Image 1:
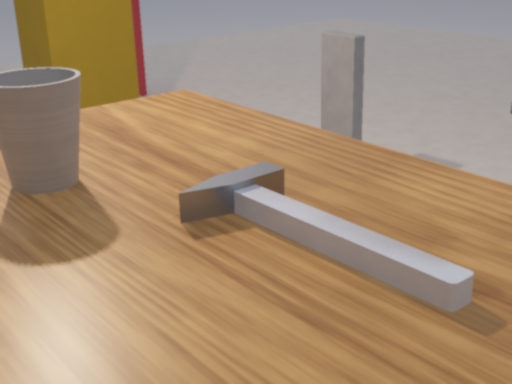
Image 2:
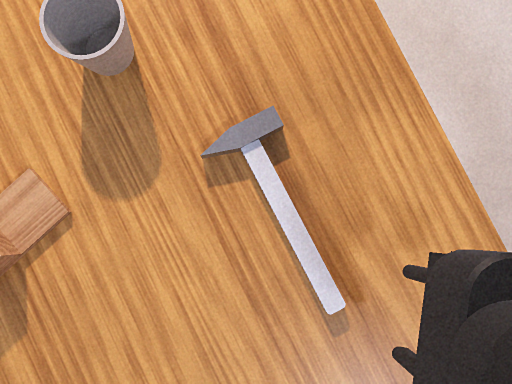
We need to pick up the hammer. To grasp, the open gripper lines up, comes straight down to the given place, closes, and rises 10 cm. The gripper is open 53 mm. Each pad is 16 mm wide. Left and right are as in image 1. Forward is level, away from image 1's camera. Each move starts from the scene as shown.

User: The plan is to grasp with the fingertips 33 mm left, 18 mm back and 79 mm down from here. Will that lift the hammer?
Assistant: No

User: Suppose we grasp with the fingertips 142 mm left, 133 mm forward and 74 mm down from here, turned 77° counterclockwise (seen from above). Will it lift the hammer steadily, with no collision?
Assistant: Yes.

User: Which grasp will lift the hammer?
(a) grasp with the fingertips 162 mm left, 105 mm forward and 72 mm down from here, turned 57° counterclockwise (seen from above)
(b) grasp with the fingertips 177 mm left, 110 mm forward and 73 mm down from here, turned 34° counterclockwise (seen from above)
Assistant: (b)

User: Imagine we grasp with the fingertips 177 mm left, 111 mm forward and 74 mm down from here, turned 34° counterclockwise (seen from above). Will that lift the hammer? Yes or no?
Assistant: Yes
